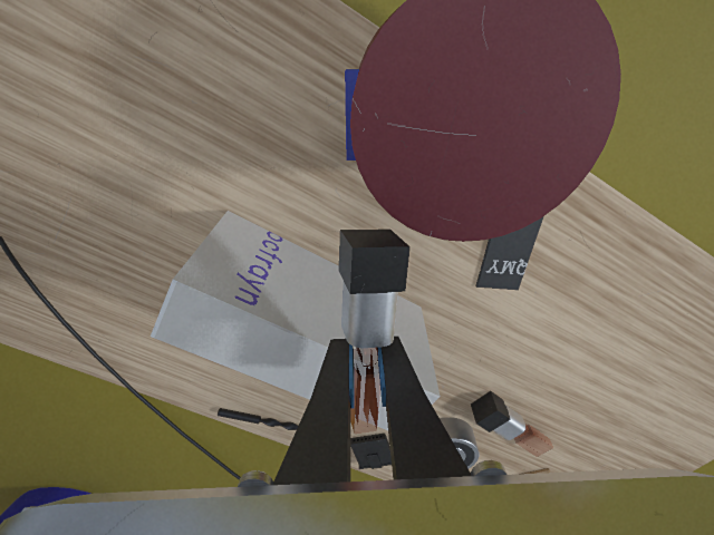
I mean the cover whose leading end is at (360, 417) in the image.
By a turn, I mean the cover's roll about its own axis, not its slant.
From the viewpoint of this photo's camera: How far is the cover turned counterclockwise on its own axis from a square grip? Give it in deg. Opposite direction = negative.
12
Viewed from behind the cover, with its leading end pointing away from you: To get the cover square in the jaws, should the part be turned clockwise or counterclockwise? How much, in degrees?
clockwise, 12°
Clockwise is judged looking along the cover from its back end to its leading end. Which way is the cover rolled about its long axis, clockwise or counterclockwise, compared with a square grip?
counterclockwise
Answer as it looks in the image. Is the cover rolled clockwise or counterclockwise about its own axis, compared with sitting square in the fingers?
counterclockwise
